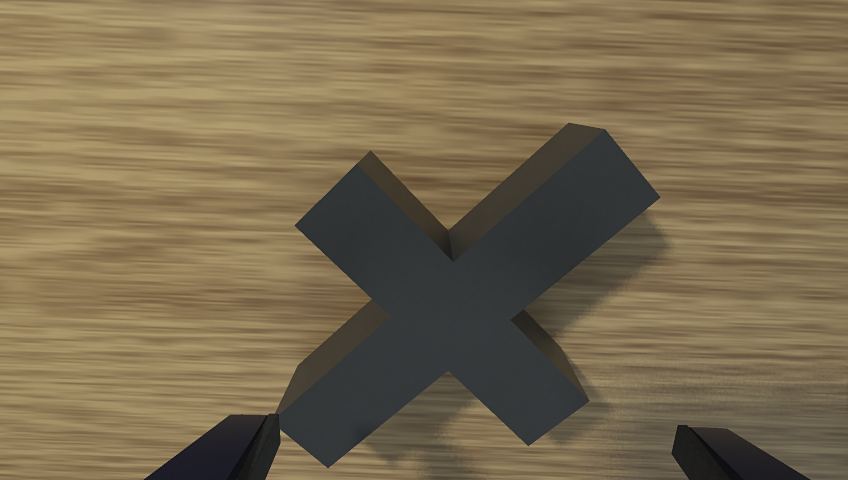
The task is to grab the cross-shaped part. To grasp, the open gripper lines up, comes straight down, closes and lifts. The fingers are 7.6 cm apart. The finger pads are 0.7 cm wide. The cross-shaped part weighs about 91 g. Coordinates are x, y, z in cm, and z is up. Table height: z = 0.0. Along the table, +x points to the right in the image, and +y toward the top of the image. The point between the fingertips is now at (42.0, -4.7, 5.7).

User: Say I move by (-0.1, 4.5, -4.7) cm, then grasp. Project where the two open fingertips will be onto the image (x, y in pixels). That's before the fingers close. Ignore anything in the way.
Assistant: (312, 161) and (603, 170)

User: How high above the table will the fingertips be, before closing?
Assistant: 1.0 cm

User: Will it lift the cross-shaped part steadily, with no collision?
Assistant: No.

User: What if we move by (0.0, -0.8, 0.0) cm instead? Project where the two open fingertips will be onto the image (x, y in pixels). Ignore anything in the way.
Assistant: (283, 460) and (667, 470)

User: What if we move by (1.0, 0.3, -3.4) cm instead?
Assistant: (355, 329) and (646, 337)
